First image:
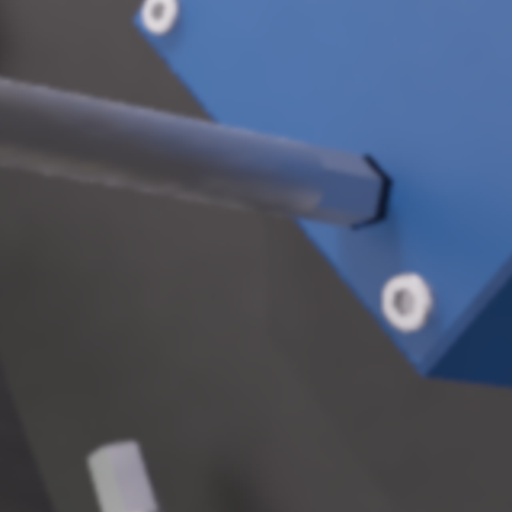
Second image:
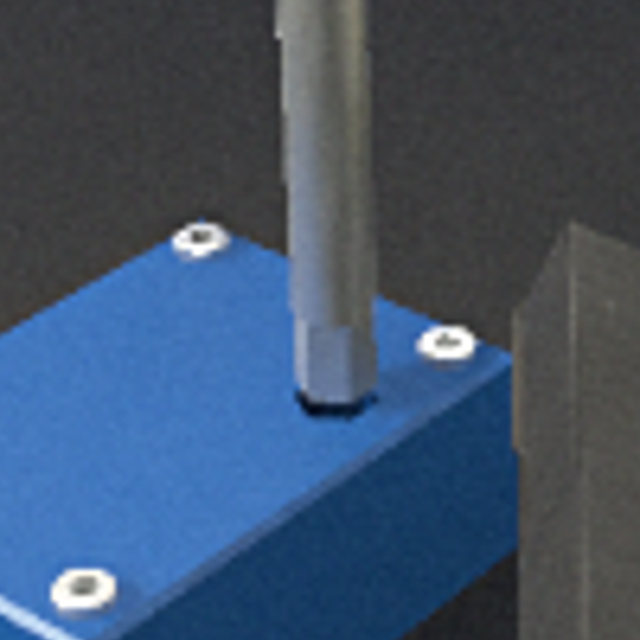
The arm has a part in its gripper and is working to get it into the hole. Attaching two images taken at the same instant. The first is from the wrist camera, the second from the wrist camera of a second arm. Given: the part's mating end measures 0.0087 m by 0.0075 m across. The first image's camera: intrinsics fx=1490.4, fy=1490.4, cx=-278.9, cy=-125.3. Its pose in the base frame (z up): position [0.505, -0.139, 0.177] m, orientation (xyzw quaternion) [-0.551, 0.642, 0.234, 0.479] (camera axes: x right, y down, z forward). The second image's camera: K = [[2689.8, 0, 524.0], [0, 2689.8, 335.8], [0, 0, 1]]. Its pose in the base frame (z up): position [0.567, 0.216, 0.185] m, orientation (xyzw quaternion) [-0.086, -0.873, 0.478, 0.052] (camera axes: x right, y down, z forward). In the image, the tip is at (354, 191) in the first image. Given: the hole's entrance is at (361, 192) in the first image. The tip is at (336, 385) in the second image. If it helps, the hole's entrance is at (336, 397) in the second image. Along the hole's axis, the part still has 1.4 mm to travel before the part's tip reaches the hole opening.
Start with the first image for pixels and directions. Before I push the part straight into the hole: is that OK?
Yes. It's lined up and straight, so guide it straight in.
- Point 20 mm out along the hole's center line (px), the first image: (238, 168)
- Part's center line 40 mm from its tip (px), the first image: (92, 140)
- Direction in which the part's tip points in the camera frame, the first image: [0.88, 0.23, 0.43]
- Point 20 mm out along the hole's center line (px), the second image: (330, 234)
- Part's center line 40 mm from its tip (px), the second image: (324, 45)
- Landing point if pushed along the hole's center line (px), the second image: (337, 396)
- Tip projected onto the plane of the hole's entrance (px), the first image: (362, 193)
